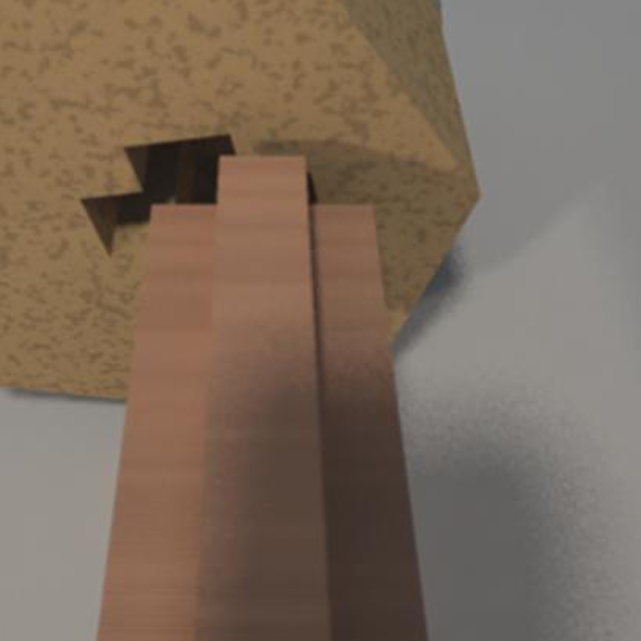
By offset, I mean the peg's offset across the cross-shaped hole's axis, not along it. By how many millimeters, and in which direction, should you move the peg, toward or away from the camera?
4.6 mm away from the camera
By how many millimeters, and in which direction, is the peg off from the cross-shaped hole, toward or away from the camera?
4.6 mm toward the camera
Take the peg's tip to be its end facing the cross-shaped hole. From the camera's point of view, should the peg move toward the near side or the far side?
Toward the far side.
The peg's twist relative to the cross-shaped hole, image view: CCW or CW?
CW
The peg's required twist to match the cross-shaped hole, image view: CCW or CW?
CCW
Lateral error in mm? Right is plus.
8.9 mm
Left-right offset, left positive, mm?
-8.9 mm
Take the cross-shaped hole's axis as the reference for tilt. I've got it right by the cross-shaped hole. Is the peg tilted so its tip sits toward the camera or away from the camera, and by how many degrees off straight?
Tip away from the camera, 1.5°
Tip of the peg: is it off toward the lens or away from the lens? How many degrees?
Away from the lens, 1.5°
